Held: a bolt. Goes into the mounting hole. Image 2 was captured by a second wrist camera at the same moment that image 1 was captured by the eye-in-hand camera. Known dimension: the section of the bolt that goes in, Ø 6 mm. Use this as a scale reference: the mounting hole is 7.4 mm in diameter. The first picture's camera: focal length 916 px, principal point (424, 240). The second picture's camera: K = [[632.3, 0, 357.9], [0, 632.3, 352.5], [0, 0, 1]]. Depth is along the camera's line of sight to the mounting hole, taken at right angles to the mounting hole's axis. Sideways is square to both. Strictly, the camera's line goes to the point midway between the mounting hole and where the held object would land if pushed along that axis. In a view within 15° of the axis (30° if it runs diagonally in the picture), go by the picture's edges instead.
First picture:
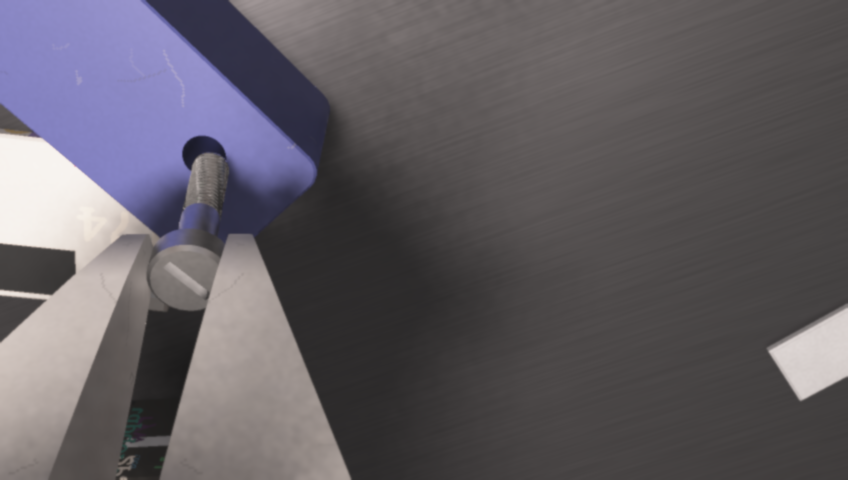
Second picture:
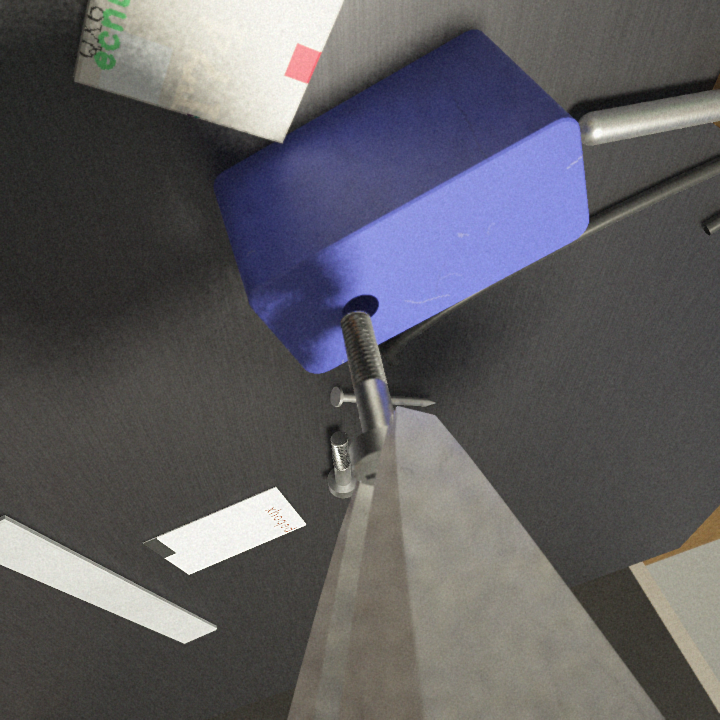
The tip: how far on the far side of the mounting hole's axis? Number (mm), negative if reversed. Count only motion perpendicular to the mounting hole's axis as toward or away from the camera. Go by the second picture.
0
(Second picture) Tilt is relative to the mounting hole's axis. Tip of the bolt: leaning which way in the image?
Right
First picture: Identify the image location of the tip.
(211, 167)
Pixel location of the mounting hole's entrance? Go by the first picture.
(204, 156)
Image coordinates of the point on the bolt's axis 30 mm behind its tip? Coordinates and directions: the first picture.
(189, 273)
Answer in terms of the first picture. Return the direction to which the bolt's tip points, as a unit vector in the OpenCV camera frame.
[-0.09, -0.56, 0.82]
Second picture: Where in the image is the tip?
(355, 321)
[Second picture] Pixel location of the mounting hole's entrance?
(360, 308)
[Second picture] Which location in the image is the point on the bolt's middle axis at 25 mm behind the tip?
(381, 433)
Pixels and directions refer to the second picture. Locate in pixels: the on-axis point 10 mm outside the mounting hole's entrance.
(378, 347)
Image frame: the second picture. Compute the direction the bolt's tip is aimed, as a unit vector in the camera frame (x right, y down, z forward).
[-0.17, -0.76, 0.62]
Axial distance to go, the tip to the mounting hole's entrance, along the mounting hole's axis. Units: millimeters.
2 mm
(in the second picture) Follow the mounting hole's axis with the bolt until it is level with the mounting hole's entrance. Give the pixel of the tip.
(352, 314)
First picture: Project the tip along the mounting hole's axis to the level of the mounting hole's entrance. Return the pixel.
(213, 163)
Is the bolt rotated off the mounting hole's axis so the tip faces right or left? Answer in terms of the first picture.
left
